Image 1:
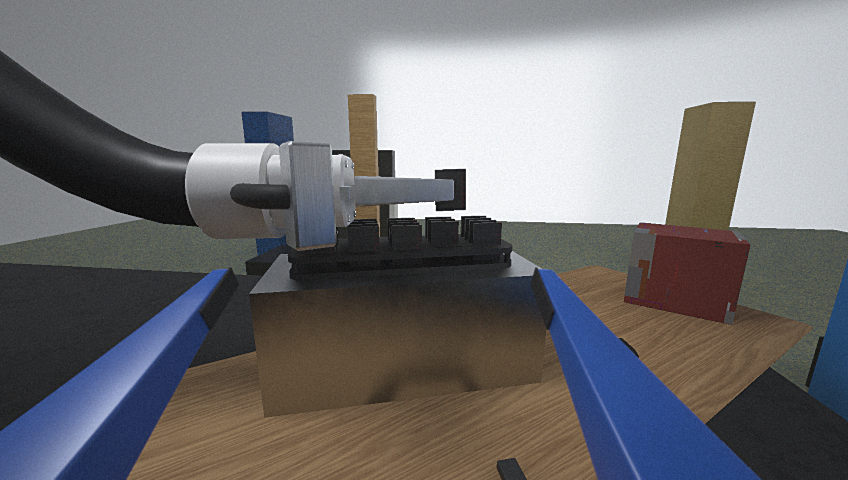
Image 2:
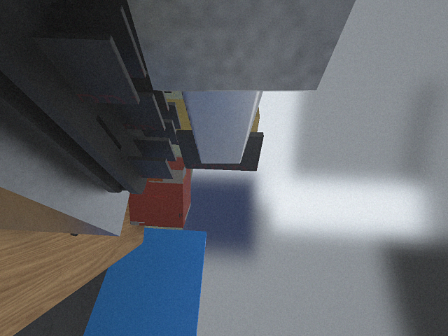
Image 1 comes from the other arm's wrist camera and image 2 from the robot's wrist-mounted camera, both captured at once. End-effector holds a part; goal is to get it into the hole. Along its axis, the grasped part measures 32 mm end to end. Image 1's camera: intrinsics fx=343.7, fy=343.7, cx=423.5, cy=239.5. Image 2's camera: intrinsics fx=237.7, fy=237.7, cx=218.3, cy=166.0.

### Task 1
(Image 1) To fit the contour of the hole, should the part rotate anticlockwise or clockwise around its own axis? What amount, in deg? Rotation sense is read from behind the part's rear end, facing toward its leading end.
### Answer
7° anticlockwise

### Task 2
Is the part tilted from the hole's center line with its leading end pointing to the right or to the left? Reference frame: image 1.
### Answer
Right

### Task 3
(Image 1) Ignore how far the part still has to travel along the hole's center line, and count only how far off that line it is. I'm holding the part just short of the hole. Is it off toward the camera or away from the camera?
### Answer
It's off toward the camera.
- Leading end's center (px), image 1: (450, 210)
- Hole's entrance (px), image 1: (447, 247)
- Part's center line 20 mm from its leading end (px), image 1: (450, 184)
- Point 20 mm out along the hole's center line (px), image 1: (448, 223)
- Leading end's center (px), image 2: (181, 151)
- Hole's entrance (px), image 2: (110, 134)
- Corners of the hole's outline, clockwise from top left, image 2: (97, 114), (121, 146), (120, 150), (96, 119)
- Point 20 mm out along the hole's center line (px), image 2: (157, 136)
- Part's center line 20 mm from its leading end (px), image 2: (230, 152)
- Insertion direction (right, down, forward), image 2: [-1.00, -0.05, 0.03]
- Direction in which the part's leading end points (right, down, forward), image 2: [-1.00, -0.04, 0.06]
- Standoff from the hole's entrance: 31 mm
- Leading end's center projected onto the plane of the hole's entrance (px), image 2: (106, 147)
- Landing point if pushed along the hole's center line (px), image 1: (449, 249)

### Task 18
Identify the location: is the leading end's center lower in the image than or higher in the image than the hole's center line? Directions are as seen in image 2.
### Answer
Lower

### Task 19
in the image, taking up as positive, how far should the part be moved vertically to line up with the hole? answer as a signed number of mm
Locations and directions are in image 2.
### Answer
+5 mm
